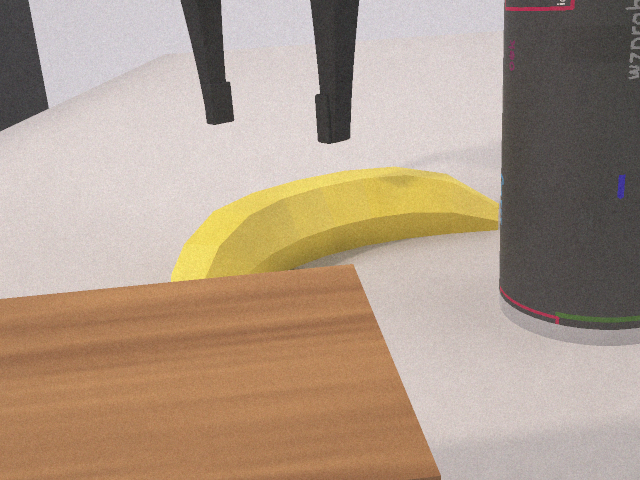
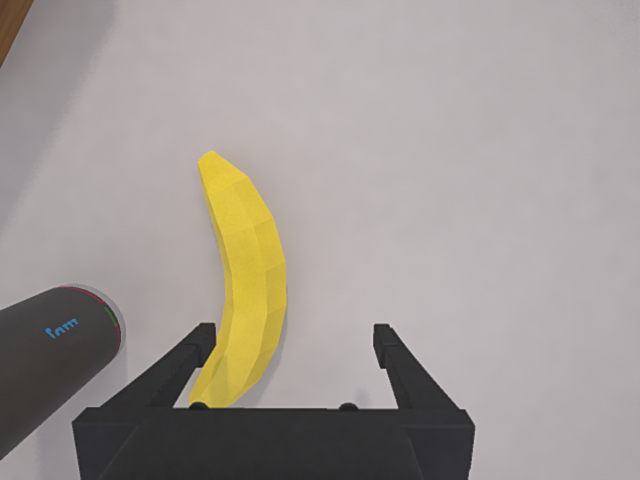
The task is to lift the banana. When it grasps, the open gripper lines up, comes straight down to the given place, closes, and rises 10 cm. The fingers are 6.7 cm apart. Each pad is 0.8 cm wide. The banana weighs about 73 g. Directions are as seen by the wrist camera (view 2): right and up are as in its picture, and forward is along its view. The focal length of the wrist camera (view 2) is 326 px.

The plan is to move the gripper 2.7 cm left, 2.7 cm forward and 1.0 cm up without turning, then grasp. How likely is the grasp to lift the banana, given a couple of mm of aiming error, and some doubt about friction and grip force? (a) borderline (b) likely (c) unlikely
a
